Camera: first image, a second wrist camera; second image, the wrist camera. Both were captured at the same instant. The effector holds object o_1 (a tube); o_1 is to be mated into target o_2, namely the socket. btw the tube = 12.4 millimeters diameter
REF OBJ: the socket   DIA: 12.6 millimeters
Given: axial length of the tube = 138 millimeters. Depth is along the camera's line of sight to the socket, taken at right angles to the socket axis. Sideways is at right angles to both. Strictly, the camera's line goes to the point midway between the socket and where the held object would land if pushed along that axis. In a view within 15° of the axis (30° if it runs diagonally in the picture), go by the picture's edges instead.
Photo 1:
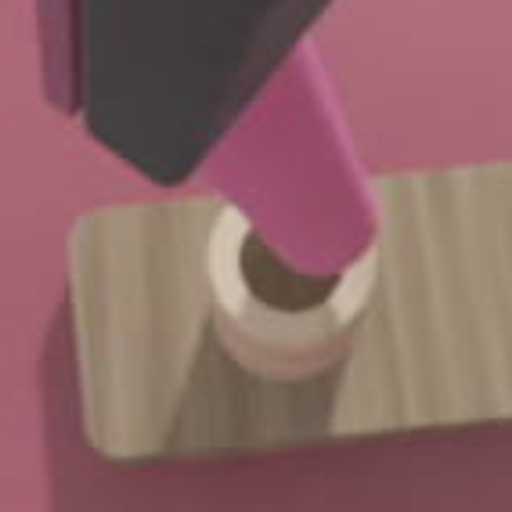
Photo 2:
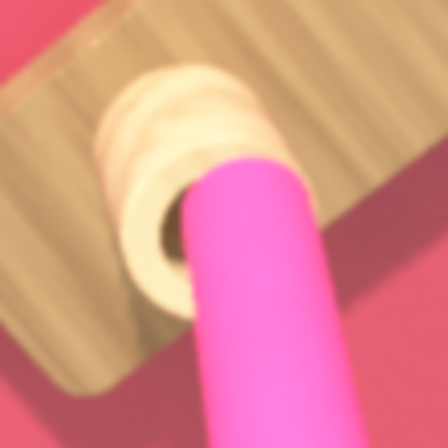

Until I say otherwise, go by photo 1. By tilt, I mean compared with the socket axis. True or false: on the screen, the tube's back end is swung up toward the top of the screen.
False
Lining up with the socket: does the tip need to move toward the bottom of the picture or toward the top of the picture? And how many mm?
2.8 mm down
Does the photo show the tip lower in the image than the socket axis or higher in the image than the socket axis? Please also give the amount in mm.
2.8 mm higher
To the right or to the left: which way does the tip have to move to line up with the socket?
Left
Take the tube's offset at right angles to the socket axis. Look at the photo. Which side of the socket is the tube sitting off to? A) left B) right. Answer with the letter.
B
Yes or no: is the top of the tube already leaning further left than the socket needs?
yes
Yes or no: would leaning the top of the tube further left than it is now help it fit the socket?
no
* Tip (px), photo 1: (322, 221)
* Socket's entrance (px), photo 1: (291, 260)
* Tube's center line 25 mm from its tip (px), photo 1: (297, 182)
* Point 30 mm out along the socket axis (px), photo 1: (299, 194)
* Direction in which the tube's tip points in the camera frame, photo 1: [0.23, 0.10, 0.97]
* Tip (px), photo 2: (246, 214)
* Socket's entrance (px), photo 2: (221, 232)
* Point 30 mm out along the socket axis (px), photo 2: (272, 337)
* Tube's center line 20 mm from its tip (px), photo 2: (264, 313)
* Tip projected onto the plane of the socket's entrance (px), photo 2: (235, 192)
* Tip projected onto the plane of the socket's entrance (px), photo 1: (319, 236)
